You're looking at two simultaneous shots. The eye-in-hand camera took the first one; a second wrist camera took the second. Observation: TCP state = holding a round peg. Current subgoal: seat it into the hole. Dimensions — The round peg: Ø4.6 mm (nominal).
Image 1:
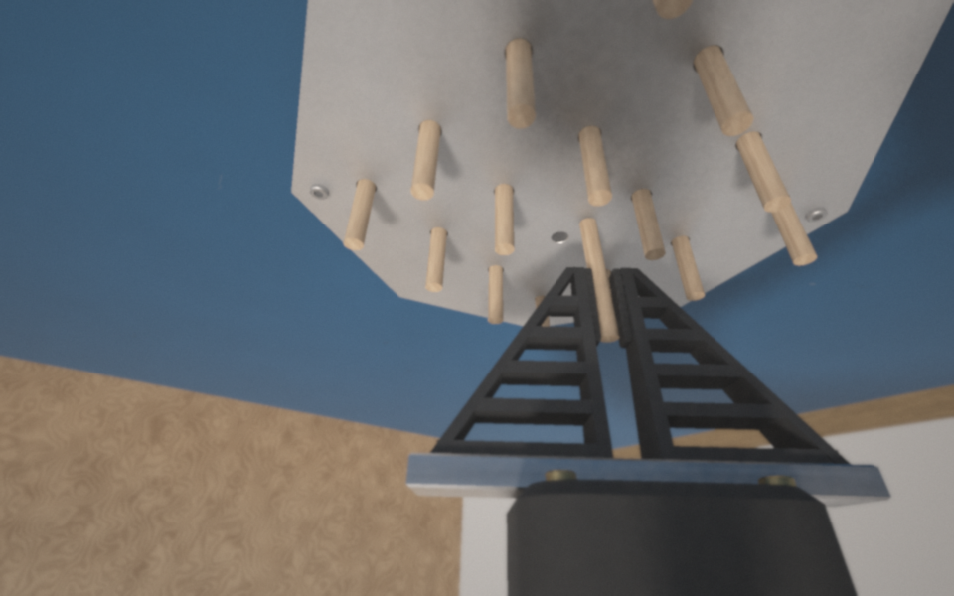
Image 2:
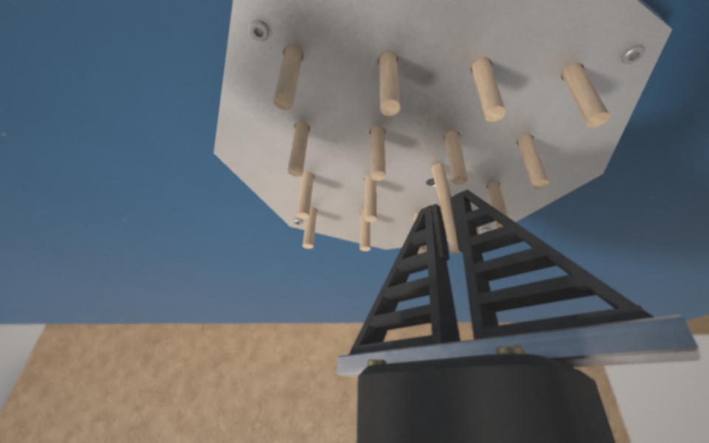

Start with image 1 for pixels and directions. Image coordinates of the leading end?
[587, 223]
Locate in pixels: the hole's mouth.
[559, 237]
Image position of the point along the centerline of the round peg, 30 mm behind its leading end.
[606, 320]
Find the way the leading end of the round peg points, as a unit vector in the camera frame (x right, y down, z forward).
[-0.03, -0.88, 0.47]
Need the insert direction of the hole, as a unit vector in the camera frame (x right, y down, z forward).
[0.03, -0.86, 0.52]
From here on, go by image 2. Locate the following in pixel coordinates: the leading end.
[437, 167]
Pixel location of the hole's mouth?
[432, 182]
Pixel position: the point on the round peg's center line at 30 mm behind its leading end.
[454, 237]
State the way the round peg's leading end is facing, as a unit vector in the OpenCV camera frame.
[-0.05, -0.86, 0.52]
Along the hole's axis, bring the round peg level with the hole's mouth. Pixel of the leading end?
[437, 166]
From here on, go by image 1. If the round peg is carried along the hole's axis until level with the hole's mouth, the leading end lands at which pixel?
[587, 222]
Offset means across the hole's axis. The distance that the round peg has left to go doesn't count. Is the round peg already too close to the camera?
Yes
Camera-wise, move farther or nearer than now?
Farther
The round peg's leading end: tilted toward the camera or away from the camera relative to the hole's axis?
toward
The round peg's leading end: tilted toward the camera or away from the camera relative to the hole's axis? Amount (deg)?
toward, 3 degrees
